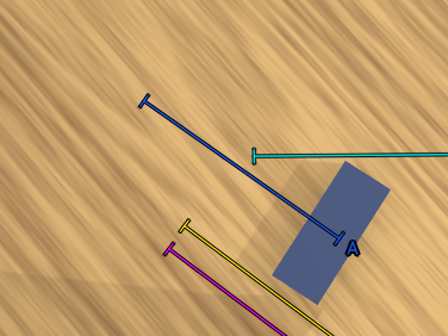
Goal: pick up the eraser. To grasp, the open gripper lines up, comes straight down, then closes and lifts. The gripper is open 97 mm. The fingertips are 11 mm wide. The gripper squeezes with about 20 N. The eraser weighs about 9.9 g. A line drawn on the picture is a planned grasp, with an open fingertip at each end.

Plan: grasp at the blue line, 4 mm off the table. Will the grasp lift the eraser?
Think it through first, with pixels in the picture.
Open fingertips: (144, 101) and (339, 238)
Way in: a finger hits the eraser at (351, 227).
Answer: No.
